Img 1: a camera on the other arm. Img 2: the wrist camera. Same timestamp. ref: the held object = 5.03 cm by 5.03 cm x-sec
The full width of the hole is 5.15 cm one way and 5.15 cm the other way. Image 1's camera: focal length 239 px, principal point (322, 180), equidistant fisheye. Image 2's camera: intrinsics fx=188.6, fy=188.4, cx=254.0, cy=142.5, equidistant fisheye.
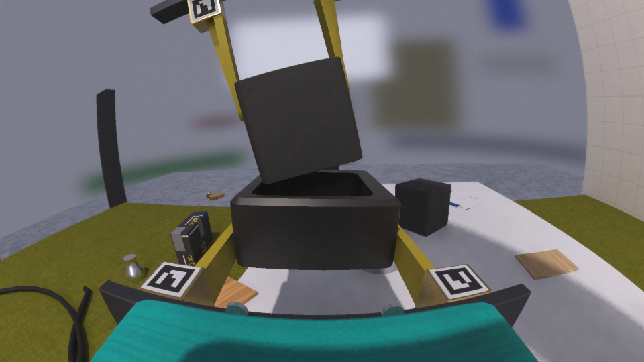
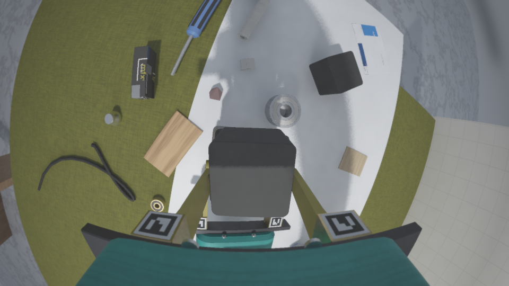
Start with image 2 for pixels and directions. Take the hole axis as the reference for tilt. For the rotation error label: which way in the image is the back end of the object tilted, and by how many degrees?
Left, 15°
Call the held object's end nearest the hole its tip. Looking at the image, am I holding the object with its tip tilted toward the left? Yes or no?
No
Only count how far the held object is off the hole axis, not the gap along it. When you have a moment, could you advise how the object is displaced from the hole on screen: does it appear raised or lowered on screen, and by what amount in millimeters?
Raised, 17.2 mm
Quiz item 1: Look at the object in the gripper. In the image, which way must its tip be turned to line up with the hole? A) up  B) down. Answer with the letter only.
B
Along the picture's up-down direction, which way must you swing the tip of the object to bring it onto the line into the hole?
Downward
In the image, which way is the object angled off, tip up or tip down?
Tip up
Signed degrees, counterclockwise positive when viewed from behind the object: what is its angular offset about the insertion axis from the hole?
+6
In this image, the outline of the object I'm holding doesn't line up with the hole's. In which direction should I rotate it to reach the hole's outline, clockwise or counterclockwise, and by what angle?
Clockwise, 6°.
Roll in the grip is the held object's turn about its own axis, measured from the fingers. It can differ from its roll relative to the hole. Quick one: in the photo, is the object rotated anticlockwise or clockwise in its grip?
It's rotated clockwise in its grip.
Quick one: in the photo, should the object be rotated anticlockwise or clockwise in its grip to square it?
It should be rotated anticlockwise in its grip.
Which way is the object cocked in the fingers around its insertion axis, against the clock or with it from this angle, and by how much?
With the clock, 2°
